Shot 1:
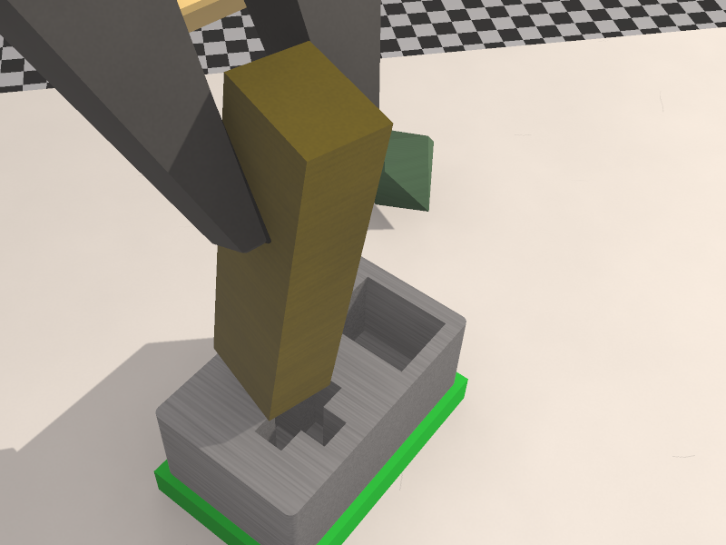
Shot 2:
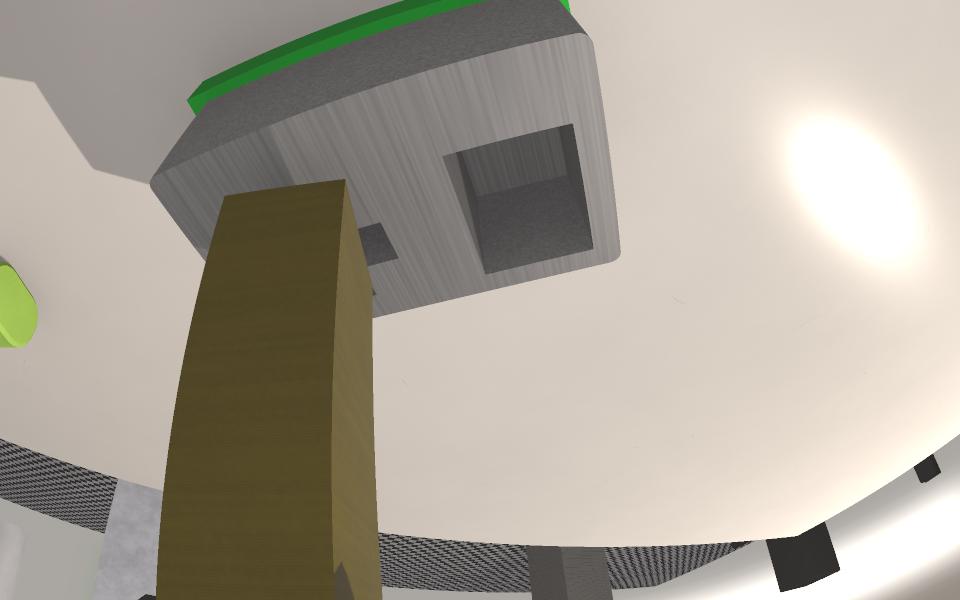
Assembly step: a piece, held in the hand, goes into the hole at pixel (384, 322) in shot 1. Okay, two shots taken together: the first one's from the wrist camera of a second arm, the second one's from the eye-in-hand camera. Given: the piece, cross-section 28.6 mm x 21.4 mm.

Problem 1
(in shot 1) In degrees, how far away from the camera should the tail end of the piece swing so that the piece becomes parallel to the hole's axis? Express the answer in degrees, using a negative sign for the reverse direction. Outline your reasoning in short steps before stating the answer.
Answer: Tip at [271, 366]
50 mm back along its center line: [285, 261]
If it were straight, that would be at [263, 249]
The difference has a component of 10.7 px towards the camera
At about 2.97 px/mm, that's 10.7 / 2.97 = 3.6 mm
Its tail end leans asin(3.6 / 50) = 4° that way, so its tip points away from the camera
Final answer: 4
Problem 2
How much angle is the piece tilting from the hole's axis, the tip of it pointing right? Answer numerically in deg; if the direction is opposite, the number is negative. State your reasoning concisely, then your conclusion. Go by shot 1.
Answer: Tip at [271, 366]
50 mm back along its center line: [285, 261]
If it were straight, that would be at [263, 249]
The difference has a component of 22.7 px right
At about 4.03 px/mm, that's 22.7 / 4.03 = 5.6 mm
Its tail end leans asin(5.6 / 50) = 6° that way, so its tip points left
Final answer: -6
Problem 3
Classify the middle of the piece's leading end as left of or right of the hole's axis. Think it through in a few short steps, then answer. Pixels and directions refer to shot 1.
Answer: Tip at [271, 366], hole at [384, 322]
Gap along the axis ≈ 9.3 mm
Pushed straight in, it lands at [272, 384]
Its miss has a component of 110.1 px left
Scale that way ≈ 3.23 px/mm
Offset = 110.1 / 3.23 = 34.1 mm
Final answer: left
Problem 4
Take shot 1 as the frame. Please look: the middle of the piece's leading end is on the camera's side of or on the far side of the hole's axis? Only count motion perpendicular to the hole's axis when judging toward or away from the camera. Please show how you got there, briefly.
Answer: Shot 1: tip at [271, 366], hole at [384, 322]
Shot 2: tip at [303, 244], hole at [525, 205]
Let g be the gap along the axis, d the offset away from shot 1's camera, and s the offset to the right in shot 1
s ≈ -34.0 mm
In shot 1 it looks -15.8 mm out along the axis: 0.62 g + 0.78 d + 0.07 s = -15.8
In shot 2 it looks -2.8 mm out along the axis: 0.61 g - 0.5 d + 0.61 s = -2.8
Solving: g = 9.3 mm, d = -24.6 mm
Final answer: camera's side
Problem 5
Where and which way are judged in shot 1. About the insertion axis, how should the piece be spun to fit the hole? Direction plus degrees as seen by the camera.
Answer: CCW 14°
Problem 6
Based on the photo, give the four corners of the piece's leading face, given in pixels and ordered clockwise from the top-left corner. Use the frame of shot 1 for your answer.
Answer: [213, 348], [273, 315], [329, 384], [268, 421]
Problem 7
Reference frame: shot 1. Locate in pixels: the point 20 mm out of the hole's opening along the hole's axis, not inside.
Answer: [387, 280]
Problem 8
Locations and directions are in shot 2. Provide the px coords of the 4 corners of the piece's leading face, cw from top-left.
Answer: [224, 195], [345, 178], [372, 286], [273, 296]
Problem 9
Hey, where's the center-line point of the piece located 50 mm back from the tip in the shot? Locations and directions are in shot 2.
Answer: [283, 521]
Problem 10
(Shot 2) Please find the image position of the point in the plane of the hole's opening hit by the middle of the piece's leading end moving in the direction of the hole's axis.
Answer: [312, 213]
